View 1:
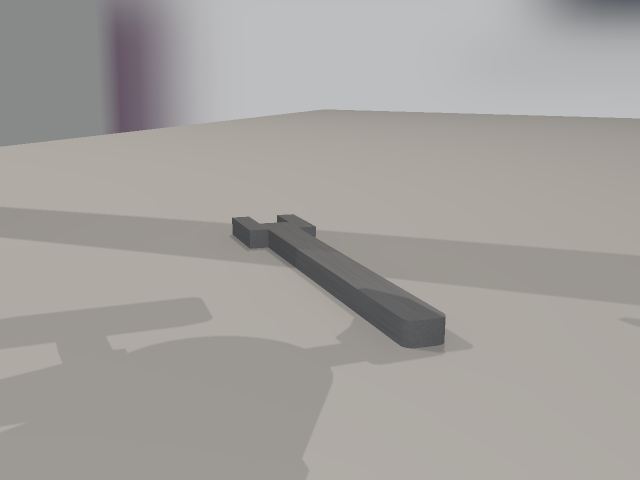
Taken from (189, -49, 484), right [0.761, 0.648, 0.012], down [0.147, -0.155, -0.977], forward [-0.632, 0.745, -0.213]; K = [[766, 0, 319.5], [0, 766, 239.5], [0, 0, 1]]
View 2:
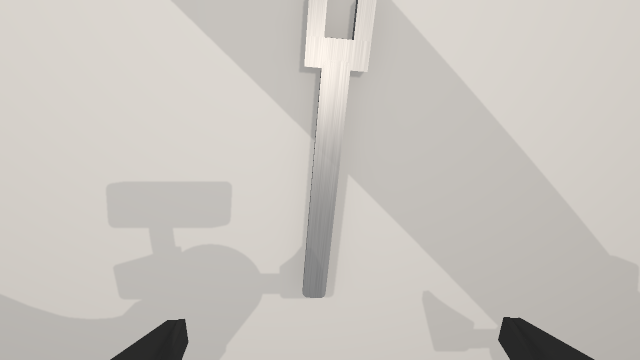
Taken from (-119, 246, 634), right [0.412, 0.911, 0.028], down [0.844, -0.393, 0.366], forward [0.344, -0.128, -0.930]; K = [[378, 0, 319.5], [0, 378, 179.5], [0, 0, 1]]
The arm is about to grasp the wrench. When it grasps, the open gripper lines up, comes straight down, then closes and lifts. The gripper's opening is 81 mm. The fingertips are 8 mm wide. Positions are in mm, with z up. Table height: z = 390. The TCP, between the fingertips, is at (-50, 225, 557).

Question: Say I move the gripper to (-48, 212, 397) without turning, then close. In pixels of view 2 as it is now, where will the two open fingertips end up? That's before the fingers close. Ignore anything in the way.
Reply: (245, 159) and (368, 160)

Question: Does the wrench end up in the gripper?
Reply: Yes.

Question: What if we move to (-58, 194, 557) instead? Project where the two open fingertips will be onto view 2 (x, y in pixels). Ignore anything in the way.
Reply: (67, 350) and (378, 347)

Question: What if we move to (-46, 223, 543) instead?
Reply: (204, 305) and (475, 304)

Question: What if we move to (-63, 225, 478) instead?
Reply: (225, 176) and (409, 178)

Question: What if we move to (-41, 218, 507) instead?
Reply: (222, 259) and (429, 259)
